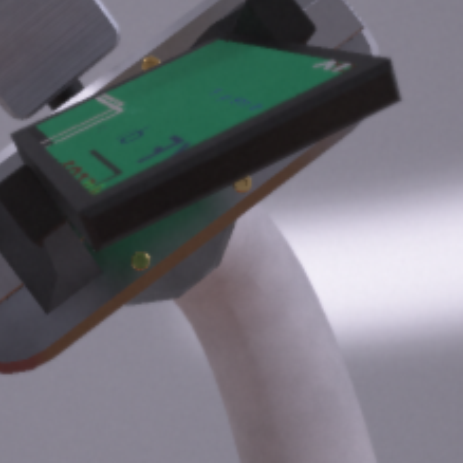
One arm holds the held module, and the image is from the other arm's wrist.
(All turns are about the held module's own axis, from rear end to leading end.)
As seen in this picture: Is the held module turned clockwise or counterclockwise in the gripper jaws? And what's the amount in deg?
11 degrees clockwise
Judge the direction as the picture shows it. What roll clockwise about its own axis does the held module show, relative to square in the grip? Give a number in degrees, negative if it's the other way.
11
